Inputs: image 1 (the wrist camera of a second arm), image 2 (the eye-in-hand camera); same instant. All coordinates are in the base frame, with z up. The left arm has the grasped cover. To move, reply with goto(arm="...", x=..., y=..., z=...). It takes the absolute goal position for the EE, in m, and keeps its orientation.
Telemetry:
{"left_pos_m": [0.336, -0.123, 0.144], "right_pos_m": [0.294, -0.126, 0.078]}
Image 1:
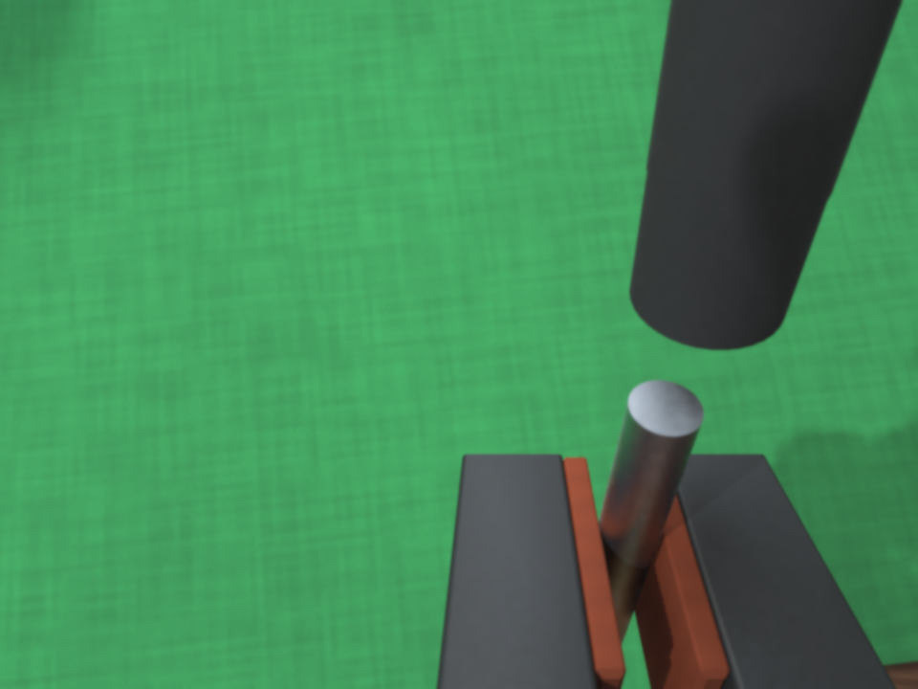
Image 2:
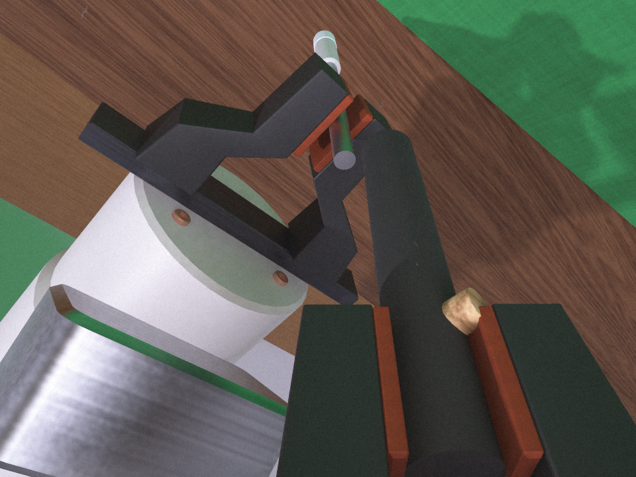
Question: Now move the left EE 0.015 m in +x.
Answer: goto(arm="left", x=0.351, y=-0.123, z=0.144)
